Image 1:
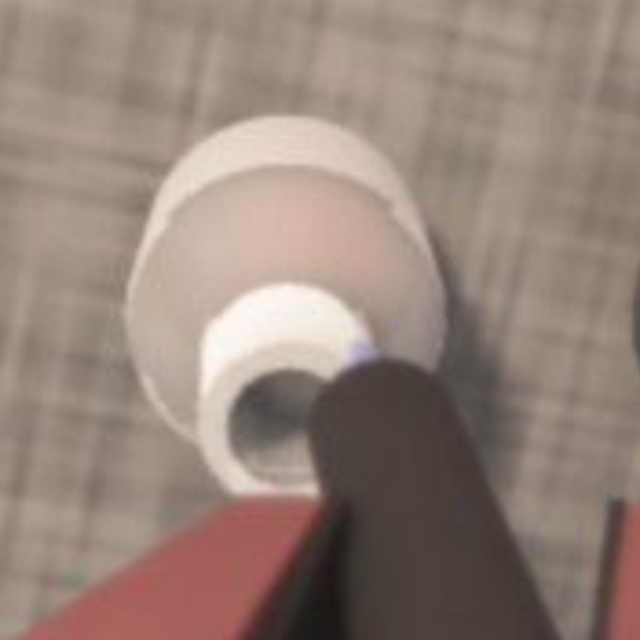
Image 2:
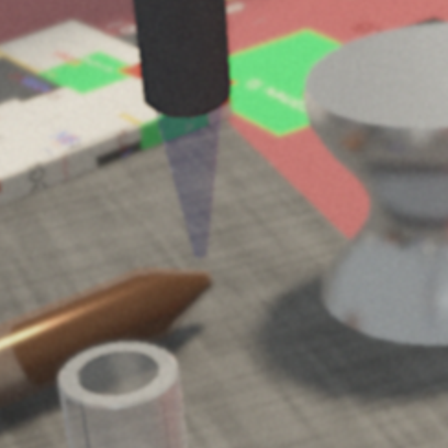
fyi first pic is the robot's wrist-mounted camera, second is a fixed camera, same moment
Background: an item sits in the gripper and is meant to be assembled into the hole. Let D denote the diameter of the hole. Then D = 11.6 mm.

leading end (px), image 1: (356, 349)
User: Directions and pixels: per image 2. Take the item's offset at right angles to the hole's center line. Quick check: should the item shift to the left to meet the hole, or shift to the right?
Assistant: It should shift to the left.
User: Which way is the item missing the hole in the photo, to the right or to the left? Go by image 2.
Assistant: It's missing it to the right.
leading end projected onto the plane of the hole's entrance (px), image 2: (211, 359)
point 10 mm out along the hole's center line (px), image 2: (109, 310)
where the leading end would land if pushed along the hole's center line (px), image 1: (350, 305)
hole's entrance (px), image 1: (289, 428)
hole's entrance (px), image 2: (117, 372)
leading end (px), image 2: (200, 255)
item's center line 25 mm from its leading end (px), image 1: (385, 436)
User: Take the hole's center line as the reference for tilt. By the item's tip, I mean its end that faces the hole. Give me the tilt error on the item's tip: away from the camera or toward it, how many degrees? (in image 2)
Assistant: Away from the camera, 3°
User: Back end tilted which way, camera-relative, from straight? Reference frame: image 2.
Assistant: Toward the camera.
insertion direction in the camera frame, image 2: [0.13, 0.82, 0.56]
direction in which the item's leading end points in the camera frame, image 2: [0.11, 0.79, 0.60]
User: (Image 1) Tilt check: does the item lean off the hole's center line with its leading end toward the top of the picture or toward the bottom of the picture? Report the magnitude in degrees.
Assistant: up, 1 degree
